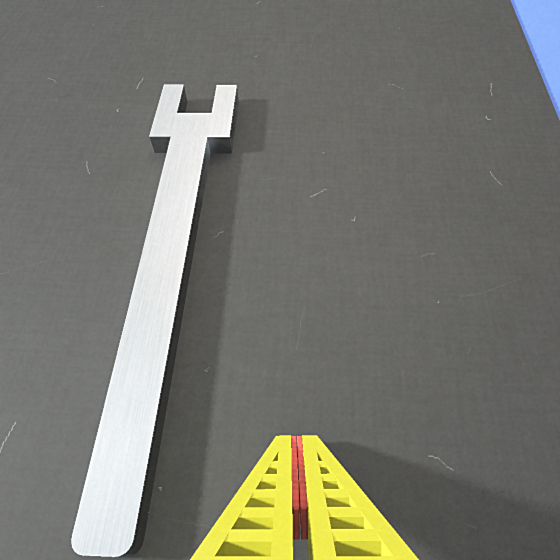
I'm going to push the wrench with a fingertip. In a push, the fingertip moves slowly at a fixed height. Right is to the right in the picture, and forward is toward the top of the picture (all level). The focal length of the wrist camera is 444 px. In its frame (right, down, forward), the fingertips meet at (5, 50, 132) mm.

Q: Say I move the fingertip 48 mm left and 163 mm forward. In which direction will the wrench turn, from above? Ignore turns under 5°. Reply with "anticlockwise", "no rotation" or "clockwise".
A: anticlockwise

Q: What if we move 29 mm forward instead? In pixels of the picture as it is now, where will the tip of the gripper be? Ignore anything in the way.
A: (295, 356)

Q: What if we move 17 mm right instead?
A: (353, 446)

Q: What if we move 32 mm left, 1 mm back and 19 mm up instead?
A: (175, 436)

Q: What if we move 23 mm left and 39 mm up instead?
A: (197, 411)
